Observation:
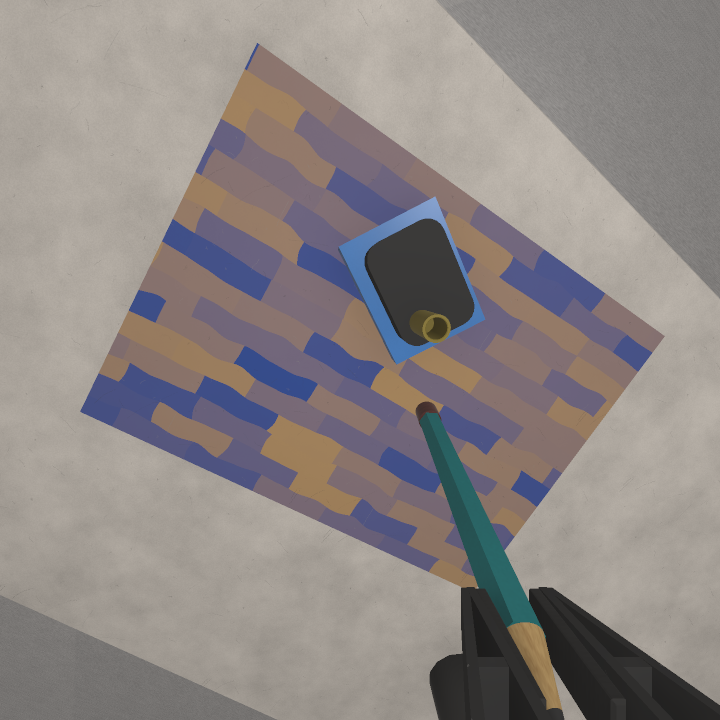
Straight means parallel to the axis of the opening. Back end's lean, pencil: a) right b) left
b

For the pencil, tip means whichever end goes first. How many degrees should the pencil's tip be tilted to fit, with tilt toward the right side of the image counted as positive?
-5°

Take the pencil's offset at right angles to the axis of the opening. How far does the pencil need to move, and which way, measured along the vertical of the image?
39.6 mm toward the top

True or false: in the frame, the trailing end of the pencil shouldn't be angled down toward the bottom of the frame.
True

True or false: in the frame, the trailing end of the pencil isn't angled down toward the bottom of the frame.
False

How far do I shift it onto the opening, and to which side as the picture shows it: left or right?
7.4 mm to the right
